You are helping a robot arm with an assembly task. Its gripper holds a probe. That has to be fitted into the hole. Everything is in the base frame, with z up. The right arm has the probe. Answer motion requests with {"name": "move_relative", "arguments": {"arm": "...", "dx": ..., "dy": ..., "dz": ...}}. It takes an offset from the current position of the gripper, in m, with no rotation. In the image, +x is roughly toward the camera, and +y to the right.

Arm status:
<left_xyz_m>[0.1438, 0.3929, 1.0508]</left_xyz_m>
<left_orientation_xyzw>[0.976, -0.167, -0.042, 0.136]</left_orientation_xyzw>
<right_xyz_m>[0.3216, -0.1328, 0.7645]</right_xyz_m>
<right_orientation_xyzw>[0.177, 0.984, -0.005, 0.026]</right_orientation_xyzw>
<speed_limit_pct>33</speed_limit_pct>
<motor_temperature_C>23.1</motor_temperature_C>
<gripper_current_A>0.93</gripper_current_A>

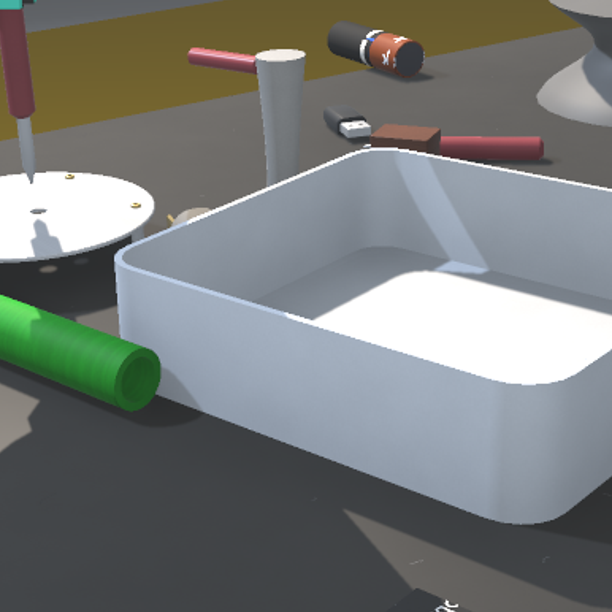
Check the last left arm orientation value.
[0.976, -0.167, -0.042, 0.136]
